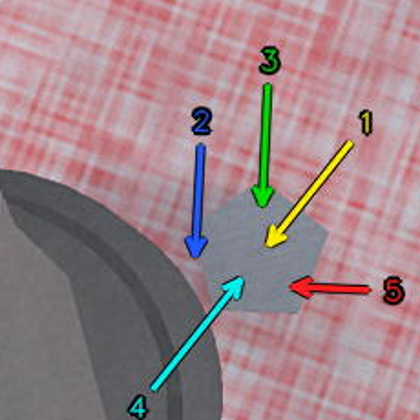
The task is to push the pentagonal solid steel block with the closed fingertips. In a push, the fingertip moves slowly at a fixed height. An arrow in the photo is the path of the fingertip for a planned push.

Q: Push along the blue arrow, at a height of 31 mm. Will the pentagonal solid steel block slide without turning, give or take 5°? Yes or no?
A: No
